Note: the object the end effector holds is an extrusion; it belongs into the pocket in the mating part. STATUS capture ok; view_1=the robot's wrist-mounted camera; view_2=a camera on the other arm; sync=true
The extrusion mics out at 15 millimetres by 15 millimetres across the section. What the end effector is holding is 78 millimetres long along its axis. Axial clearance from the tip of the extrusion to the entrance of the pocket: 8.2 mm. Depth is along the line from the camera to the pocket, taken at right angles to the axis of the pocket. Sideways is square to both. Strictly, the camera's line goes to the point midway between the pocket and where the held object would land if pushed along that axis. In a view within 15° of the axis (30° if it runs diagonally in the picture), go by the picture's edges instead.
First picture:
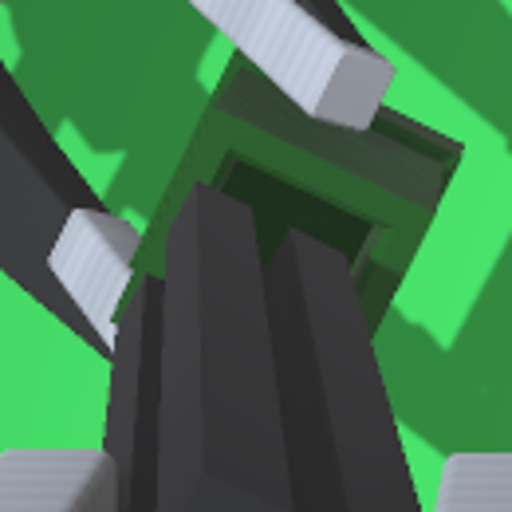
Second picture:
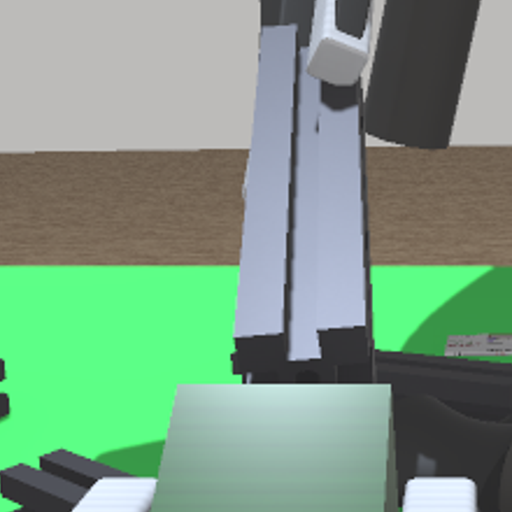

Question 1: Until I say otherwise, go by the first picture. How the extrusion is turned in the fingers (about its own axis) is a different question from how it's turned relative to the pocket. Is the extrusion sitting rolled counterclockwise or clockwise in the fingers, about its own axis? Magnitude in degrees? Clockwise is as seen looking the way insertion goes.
clockwise, 29°
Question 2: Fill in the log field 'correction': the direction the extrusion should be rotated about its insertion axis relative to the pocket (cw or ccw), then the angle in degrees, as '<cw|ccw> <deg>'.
ccw 3
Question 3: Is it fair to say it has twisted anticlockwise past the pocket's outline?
No
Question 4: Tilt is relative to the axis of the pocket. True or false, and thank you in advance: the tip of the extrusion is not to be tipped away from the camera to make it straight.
True
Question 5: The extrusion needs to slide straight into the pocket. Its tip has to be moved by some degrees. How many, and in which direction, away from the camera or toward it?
4 degrees, toward the camera.
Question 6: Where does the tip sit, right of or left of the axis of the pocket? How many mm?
left, 2.7 mm
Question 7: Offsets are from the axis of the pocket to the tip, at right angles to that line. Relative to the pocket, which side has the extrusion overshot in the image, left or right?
Left
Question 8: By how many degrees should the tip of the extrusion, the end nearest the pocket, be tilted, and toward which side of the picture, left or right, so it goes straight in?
7° to the right
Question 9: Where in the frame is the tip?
(231, 289)
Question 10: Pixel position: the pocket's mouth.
(272, 267)
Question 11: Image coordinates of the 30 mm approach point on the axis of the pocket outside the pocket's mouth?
(232, 368)
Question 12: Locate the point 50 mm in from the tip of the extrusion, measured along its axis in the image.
(246, 476)
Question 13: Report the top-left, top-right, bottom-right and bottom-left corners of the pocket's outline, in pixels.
(233, 159), (383, 231), (311, 374), (161, 304)
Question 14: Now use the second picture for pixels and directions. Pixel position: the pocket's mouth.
(294, 450)
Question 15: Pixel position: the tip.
(307, 380)
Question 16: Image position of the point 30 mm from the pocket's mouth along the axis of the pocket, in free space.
(316, 267)
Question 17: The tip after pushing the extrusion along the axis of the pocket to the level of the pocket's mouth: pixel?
(301, 436)
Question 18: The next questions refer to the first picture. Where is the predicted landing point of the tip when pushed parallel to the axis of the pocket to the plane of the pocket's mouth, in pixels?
(242, 265)
